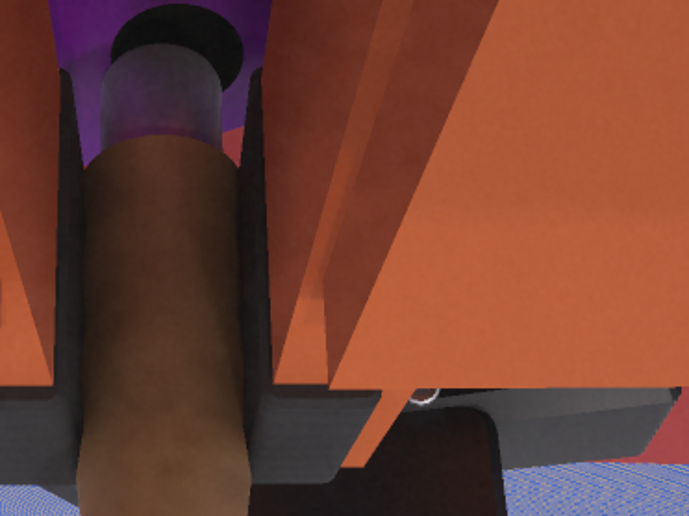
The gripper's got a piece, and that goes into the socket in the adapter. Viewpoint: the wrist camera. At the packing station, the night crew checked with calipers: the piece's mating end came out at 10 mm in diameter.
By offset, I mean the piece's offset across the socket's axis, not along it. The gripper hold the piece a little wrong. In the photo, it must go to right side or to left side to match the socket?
Right side
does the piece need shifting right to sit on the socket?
yes
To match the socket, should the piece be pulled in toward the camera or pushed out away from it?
Pulled in
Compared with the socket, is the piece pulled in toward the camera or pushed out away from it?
Pushed out
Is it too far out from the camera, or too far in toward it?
Too far out from the camera, 2.8 mm.
